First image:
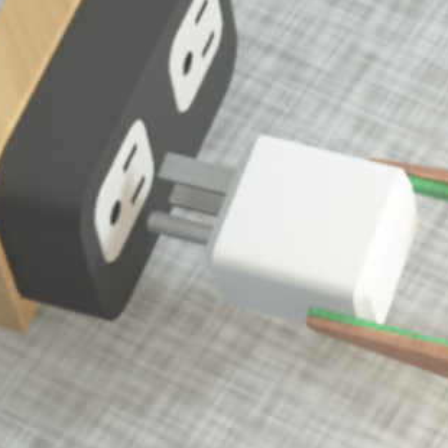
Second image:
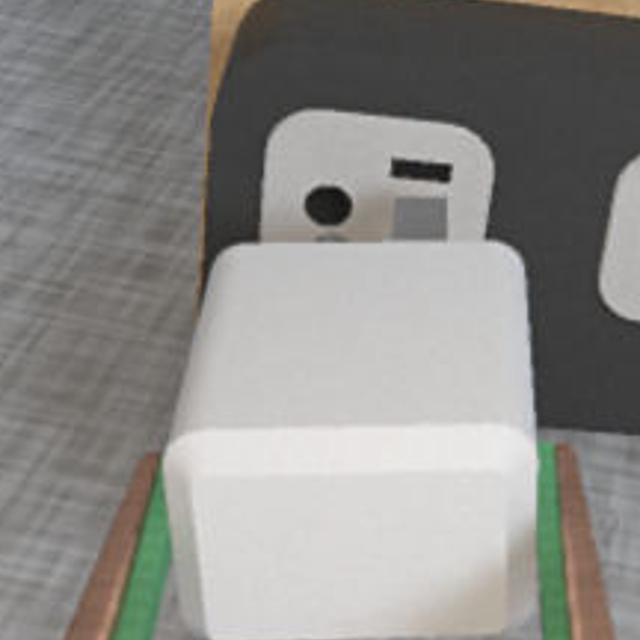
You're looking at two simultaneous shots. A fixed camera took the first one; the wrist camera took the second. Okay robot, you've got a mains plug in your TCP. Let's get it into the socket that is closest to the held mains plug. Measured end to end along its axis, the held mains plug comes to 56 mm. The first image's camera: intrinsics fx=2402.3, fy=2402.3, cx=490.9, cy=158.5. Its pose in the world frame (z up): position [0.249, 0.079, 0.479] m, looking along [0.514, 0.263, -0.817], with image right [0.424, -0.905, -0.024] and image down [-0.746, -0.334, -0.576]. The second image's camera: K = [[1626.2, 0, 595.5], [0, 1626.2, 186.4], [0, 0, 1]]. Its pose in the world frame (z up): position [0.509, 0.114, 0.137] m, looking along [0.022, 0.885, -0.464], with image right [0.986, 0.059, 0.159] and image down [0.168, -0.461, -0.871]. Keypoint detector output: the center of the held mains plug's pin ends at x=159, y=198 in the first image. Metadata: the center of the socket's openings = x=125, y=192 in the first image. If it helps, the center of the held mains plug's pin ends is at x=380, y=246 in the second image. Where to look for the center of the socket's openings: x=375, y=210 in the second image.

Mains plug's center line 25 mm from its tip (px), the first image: x=263, y=224
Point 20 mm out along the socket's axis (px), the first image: x=208, y=213
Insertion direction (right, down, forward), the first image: [-0.95, -0.23, 0.19]
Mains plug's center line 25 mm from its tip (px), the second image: x=370, y=364
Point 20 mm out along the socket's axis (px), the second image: x=367, y=295
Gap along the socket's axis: 7.8 mm
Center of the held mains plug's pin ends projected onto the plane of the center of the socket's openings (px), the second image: x=382, y=215
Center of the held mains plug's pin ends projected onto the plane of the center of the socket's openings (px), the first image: x=127, y=190

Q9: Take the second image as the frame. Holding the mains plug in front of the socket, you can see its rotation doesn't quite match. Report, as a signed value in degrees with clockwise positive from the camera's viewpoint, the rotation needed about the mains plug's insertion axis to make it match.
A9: +8 degrees

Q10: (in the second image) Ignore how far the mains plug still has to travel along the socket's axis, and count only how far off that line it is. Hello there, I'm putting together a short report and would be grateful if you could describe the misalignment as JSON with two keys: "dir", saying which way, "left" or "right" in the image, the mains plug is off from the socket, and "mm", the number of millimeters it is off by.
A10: {"dir": "right", "mm": 1.0}

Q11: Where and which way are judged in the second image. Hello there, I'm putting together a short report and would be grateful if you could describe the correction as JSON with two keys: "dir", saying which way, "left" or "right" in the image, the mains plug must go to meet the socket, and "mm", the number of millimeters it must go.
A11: {"dir": "left", "mm": 1.0}
